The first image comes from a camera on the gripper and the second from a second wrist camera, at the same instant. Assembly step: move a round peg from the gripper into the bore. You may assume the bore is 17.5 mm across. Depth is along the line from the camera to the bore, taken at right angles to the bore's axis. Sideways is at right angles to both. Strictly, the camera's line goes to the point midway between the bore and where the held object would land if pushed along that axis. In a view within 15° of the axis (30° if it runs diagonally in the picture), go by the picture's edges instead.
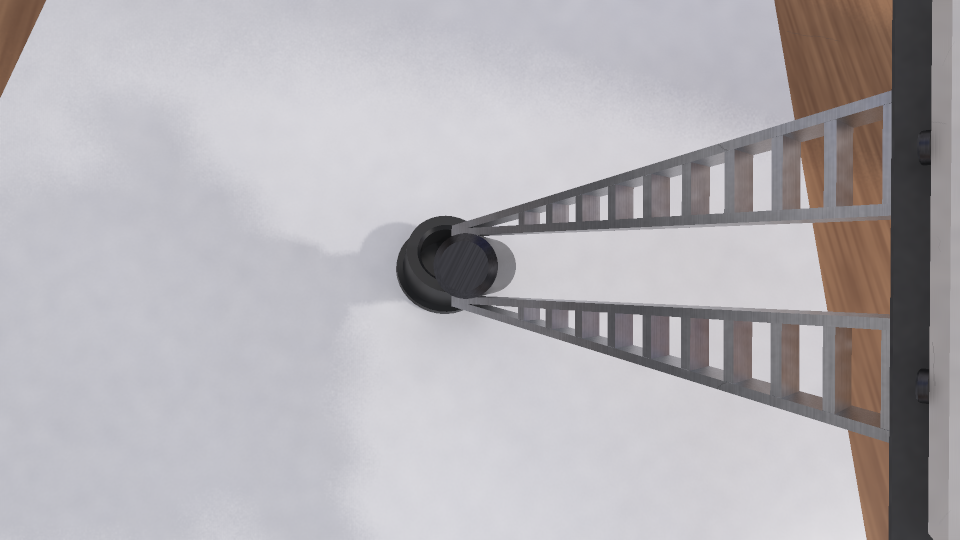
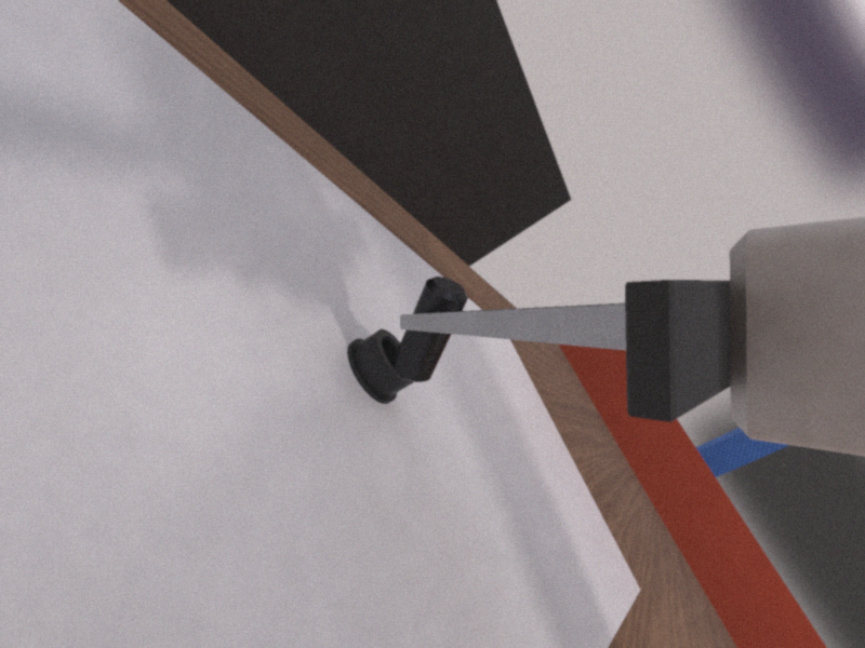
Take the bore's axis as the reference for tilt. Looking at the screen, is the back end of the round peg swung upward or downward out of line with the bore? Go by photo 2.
upward
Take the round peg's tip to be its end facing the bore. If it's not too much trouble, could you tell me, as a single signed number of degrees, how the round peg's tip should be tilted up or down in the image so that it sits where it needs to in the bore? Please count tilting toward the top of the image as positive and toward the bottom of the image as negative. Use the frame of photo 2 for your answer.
+30°
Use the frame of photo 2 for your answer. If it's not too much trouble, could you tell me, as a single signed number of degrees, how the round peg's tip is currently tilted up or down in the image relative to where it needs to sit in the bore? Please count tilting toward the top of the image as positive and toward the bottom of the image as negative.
-30°
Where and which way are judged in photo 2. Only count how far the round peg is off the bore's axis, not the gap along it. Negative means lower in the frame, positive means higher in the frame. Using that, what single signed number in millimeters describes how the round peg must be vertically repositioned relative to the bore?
+8.5 mm
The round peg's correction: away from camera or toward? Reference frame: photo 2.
Away from the camera.
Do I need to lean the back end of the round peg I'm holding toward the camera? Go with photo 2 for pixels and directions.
No.
